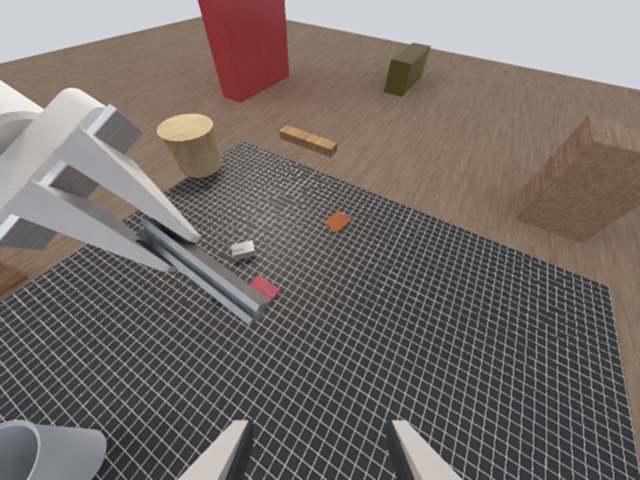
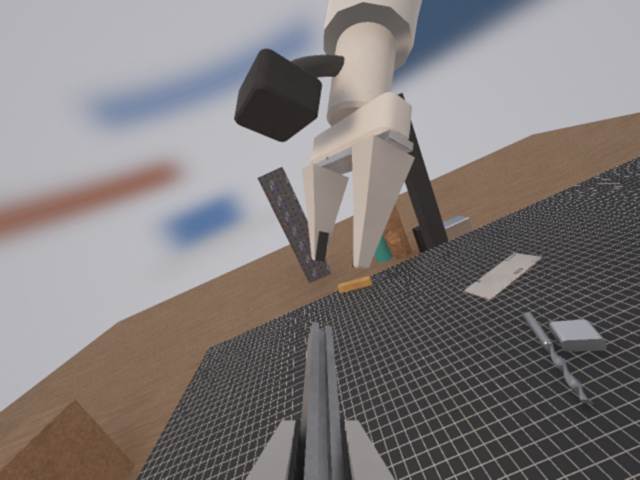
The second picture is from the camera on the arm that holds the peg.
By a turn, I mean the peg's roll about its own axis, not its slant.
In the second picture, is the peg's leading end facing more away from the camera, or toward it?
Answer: away
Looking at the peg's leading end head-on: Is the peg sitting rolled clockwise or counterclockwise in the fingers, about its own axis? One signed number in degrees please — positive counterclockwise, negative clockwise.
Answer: 14.9
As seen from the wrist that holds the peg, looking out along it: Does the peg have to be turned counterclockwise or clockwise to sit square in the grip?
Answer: counterclockwise
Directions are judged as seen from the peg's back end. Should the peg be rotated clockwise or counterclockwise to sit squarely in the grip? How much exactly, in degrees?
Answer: counterclockwise, 14.9 degrees
